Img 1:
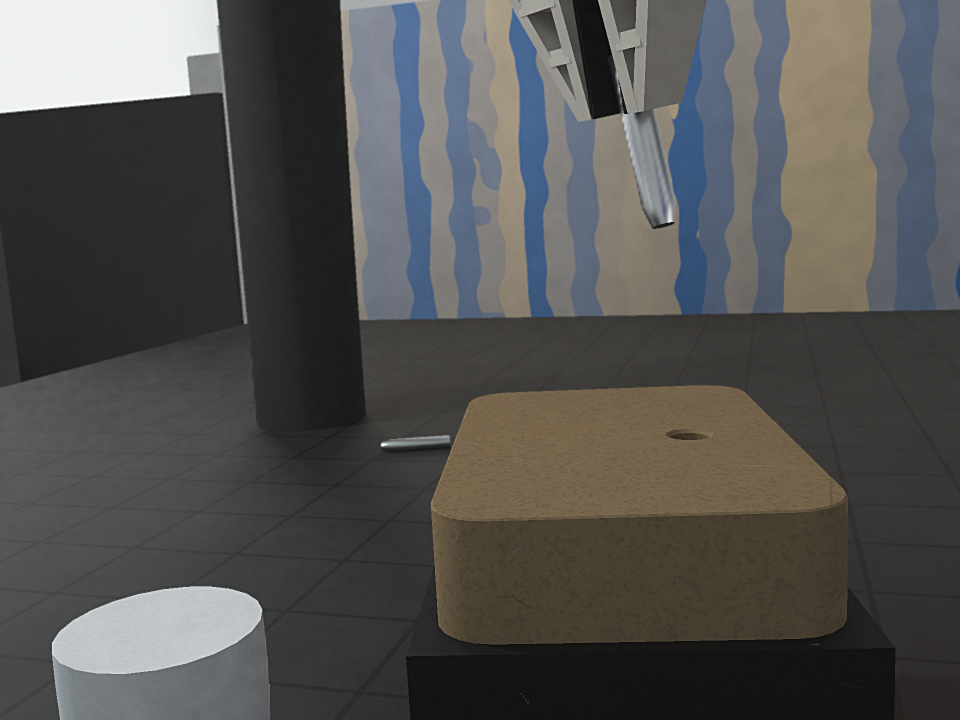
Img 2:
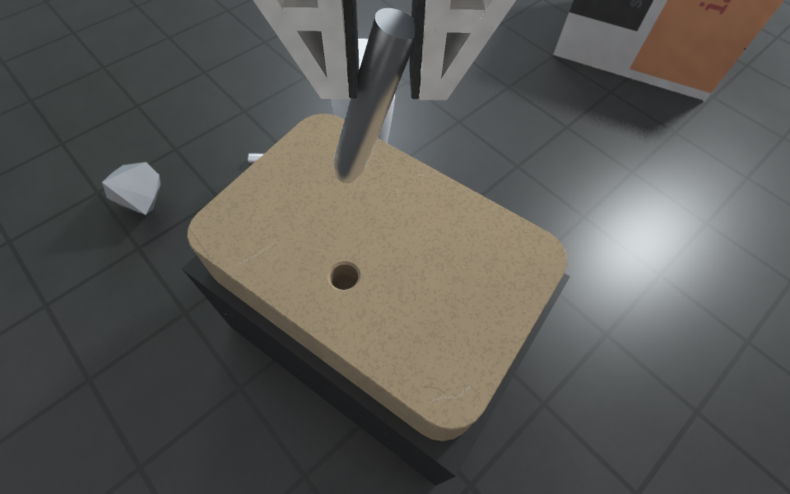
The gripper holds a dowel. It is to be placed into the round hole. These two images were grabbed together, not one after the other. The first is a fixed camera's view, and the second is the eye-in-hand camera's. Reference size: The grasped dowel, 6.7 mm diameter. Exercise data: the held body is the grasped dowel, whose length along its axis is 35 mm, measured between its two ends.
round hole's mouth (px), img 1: (689,434)
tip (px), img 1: (663,225)
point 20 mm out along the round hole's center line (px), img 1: (687,336)
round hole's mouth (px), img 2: (344,275)
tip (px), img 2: (345,174)
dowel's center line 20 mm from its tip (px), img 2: (370,102)
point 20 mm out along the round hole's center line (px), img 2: (337,239)
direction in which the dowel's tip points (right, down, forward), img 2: [-0.30, 0.49, 0.82]
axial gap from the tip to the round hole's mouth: 41.9 mm
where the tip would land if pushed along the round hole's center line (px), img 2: (356,267)
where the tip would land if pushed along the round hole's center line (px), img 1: (668,433)

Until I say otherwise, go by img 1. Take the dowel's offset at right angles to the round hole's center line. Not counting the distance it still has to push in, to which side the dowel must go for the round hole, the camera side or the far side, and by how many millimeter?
To the camera side, 0.7 mm.

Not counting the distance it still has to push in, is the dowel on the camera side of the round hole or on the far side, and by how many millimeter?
On the far side, 0.7 mm.

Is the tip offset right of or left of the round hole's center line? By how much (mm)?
left, 4.3 mm

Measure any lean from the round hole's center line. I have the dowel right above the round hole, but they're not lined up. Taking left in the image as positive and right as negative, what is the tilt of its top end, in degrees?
11°

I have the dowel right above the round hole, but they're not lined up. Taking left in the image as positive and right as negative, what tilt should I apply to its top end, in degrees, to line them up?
-11°

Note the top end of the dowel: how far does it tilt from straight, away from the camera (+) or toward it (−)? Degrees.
12°

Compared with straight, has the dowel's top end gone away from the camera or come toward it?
Away

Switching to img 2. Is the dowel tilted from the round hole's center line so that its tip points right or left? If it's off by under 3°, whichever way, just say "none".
left

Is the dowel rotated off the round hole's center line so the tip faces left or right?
left
